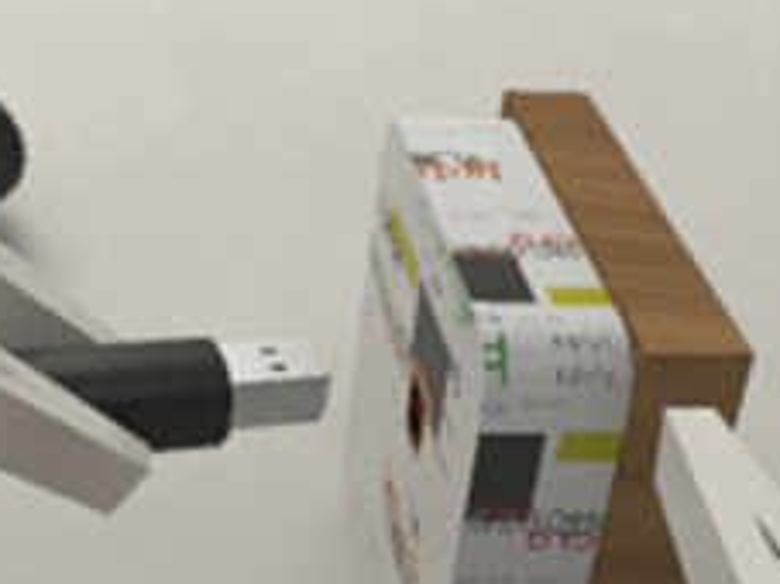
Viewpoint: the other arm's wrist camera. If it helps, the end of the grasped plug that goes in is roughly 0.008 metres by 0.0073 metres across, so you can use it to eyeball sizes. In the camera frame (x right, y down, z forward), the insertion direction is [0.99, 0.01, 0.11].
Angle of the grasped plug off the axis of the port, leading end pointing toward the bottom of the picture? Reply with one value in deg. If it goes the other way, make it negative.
-5
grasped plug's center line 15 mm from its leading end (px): (192, 393)
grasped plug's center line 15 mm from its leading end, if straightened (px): (187, 381)
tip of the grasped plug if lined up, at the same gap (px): (313, 413)
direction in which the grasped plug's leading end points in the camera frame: [0.95, -0.08, 0.29]
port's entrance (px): (415, 413)
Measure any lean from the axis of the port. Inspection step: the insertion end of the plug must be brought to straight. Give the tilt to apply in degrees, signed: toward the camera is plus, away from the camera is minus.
11°
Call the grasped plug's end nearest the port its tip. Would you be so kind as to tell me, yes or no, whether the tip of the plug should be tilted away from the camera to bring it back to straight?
No
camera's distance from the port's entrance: 20.5 cm
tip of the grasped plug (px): (316, 382)
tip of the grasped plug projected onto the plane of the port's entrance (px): (420, 383)
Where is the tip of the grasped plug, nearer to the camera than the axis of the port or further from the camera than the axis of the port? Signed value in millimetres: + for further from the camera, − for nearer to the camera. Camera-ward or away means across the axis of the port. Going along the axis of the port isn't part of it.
-2.2
